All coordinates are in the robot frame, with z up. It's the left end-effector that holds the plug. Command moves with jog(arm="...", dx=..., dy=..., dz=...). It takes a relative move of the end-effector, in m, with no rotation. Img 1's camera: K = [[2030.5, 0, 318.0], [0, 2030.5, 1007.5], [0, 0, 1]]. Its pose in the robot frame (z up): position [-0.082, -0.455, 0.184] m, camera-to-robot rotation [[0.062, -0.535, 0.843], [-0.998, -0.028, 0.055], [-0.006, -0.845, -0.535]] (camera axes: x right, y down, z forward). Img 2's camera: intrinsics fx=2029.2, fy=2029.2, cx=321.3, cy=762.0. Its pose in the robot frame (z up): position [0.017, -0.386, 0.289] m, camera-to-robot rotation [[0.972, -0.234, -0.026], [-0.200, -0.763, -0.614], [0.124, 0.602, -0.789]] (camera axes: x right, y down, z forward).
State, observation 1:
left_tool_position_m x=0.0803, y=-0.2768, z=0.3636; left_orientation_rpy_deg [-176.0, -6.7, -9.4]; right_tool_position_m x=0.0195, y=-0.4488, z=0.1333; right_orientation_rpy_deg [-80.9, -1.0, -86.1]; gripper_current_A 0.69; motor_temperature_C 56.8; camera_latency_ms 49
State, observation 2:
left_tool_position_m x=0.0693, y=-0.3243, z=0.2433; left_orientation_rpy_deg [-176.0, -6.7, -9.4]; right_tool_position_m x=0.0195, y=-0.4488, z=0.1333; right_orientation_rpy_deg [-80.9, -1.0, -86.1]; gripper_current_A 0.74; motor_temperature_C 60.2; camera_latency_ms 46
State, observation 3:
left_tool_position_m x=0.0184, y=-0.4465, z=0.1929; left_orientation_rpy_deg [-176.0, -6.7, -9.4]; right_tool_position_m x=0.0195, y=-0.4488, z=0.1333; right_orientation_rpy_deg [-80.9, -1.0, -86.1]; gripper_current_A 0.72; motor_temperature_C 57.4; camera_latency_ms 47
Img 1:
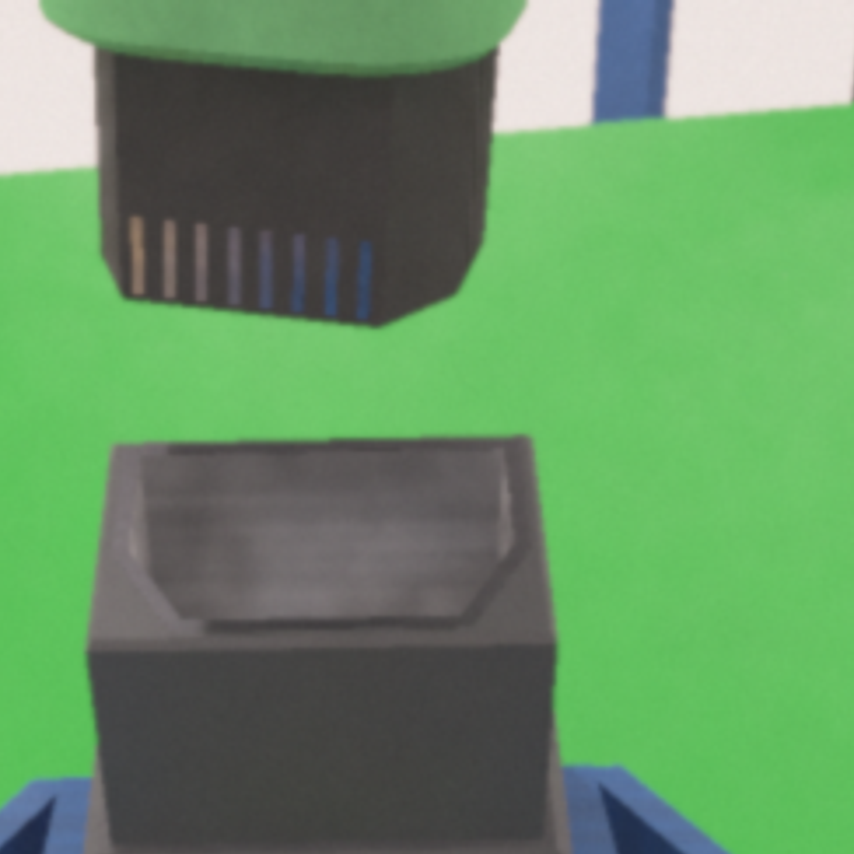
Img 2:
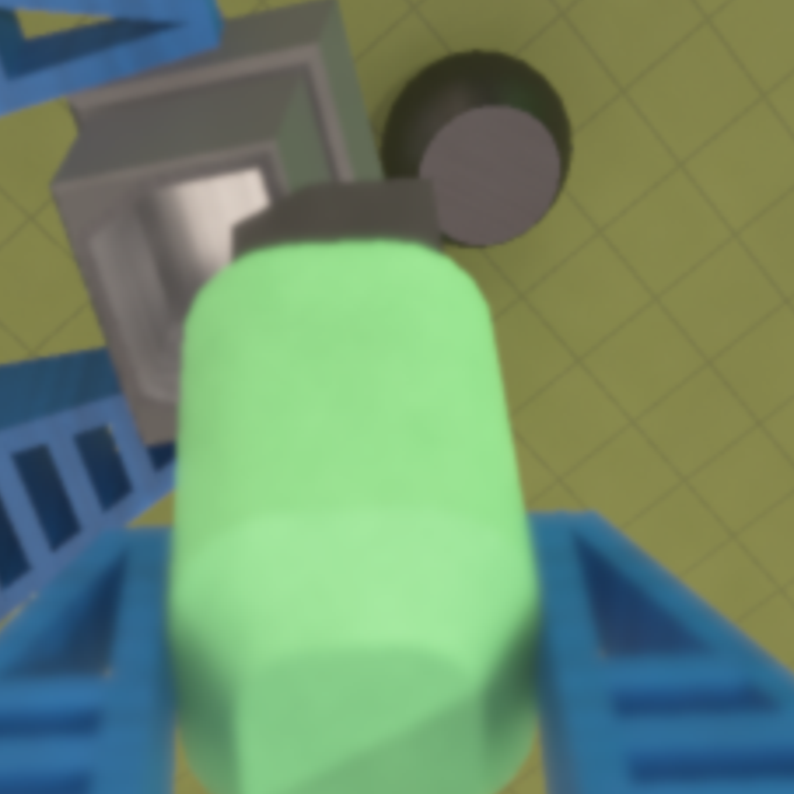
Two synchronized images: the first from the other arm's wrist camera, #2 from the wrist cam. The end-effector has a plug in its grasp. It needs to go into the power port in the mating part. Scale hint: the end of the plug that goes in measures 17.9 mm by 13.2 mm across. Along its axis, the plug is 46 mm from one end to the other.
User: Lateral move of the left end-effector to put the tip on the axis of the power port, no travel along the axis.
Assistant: jog(arm="left", dx=-0.0109, dy=-0.0024, dz=-0.0030)
